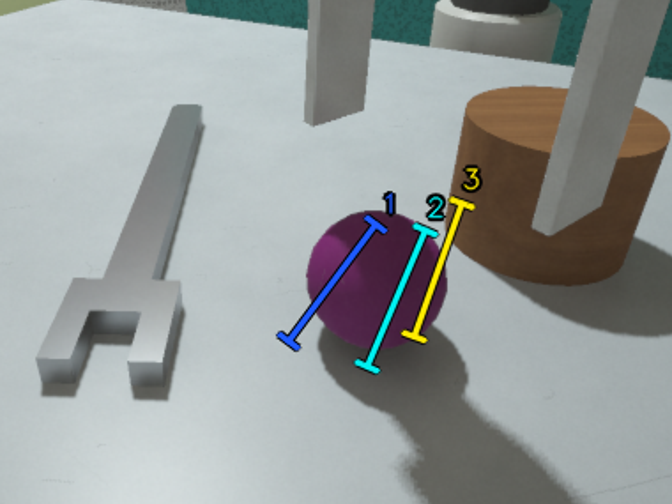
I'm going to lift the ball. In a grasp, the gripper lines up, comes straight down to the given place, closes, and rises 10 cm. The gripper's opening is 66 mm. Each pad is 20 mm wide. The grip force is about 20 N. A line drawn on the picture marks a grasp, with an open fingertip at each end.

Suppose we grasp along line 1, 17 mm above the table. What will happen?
It's held firmly, and lifts cleanly.
